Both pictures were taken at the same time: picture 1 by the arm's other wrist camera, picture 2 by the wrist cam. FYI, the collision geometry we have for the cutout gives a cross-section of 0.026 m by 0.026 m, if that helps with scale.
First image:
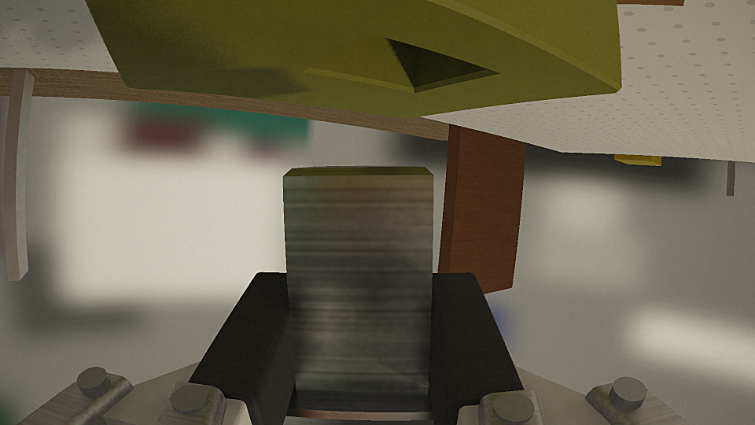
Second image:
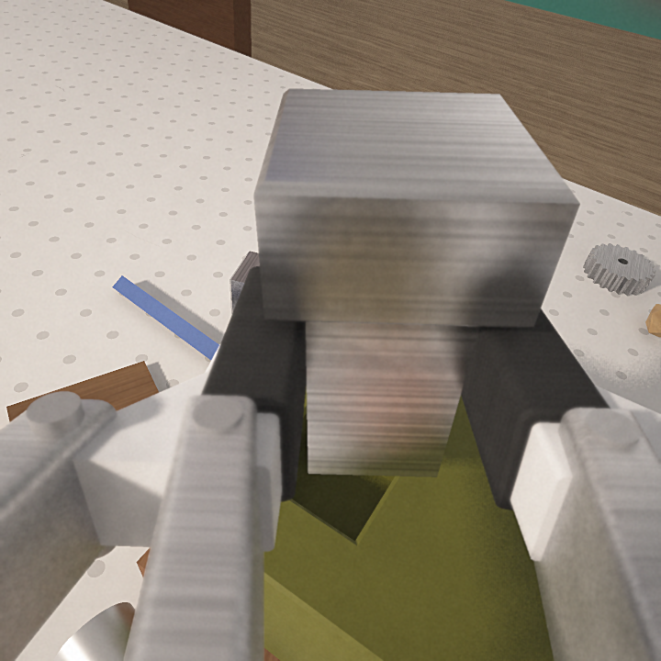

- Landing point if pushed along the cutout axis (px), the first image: (369, 62)
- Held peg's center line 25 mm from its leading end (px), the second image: (380, 332)
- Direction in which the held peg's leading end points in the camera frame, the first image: [-0.01, -0.99, -0.13]
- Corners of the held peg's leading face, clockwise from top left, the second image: (319, 387), (416, 390), (428, 474), (315, 471)
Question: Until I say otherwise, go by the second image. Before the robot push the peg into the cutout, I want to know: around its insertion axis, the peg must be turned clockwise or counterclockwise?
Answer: Clockwise
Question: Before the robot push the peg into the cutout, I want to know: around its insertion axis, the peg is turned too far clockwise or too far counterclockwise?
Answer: Too far counterclockwise
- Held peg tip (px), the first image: (362, 166)
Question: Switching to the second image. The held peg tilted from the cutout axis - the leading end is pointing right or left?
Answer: Right
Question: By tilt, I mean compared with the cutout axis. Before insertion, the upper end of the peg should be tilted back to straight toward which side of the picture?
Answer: Right
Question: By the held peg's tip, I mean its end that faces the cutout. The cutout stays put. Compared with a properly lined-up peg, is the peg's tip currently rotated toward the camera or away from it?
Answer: The tip is rotated 2° toward the camera.
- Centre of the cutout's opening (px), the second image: (335, 459)
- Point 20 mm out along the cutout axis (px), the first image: (388, 173)
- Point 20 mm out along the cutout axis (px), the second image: (345, 406)
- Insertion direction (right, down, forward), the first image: [0.07, -0.99, -0.08]
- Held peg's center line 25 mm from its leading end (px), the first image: (363, 301)
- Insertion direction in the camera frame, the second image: [-0.09, 0.71, 0.69]
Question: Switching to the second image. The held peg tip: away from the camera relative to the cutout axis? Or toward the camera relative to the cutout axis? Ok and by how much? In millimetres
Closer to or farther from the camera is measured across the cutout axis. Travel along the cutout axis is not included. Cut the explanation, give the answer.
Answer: Toward, 3 mm
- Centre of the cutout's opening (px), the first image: (396, 69)
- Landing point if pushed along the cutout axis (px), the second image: (357, 477)
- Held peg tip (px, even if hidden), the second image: (369, 427)
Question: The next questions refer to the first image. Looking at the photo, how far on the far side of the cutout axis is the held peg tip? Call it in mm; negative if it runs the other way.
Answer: -4
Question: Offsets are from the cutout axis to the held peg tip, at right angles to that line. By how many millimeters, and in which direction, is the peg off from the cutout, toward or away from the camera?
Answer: 4 mm toward the camera
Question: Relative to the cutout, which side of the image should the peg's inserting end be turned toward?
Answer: Right
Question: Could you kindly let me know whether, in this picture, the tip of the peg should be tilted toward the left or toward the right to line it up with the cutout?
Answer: The tip should be tilted toward the right.
